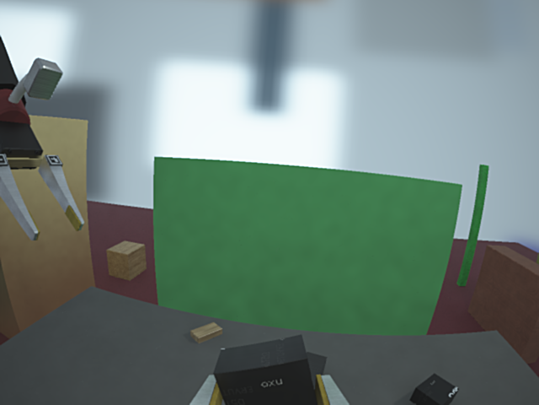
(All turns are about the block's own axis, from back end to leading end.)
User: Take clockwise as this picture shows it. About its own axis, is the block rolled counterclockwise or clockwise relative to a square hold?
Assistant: Counterclockwise
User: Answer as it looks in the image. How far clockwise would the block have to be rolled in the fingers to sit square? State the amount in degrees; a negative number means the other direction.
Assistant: 13
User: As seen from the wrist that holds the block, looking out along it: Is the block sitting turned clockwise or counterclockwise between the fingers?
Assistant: Counterclockwise
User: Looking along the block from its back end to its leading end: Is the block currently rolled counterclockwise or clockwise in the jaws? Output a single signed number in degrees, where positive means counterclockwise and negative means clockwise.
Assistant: 13
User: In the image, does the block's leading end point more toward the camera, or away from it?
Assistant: Away
